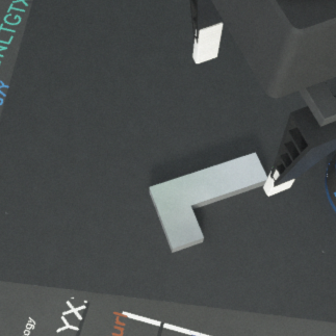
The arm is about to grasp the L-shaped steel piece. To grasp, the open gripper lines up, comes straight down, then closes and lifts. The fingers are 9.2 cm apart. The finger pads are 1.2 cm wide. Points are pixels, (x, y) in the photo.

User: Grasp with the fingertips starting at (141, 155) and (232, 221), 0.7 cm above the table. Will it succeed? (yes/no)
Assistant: yes
